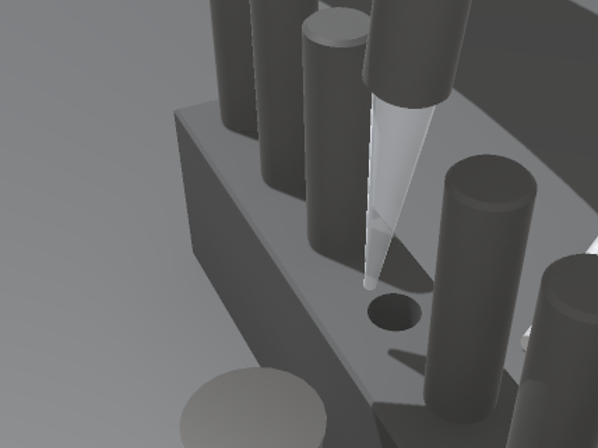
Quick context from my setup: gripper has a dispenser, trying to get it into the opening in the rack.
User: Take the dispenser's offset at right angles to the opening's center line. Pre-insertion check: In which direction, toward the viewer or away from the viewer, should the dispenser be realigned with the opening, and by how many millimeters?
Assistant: Away from the viewer, 9.3 mm
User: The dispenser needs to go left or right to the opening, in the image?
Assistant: Right
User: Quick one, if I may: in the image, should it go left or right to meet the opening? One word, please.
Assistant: right
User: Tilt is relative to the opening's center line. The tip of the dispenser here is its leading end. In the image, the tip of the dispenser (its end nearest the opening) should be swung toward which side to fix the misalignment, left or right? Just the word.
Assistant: right
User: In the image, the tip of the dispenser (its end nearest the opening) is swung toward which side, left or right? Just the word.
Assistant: left
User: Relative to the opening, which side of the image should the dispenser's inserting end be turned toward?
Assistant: Right
